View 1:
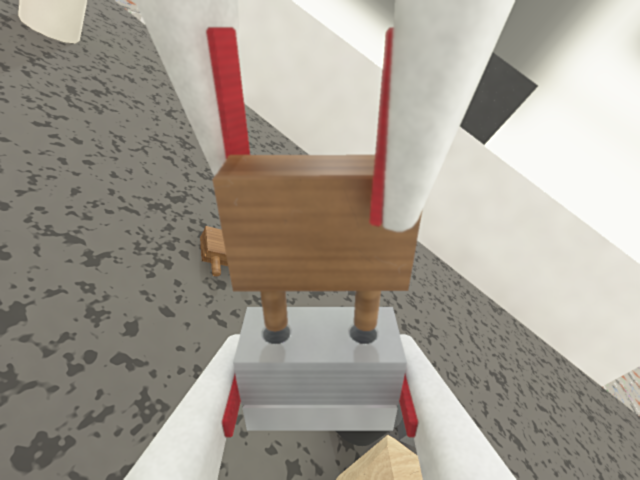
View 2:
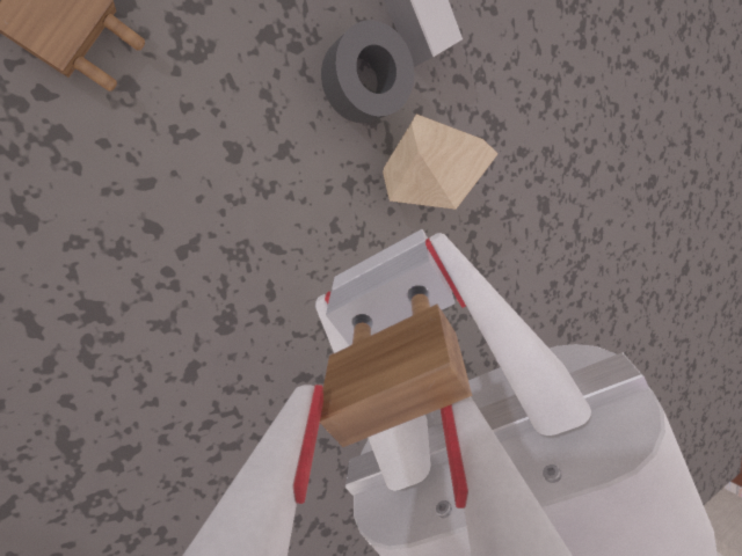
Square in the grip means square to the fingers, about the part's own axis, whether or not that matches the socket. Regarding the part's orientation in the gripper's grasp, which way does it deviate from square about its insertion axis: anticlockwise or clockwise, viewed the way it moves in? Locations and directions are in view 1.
Anticlockwise
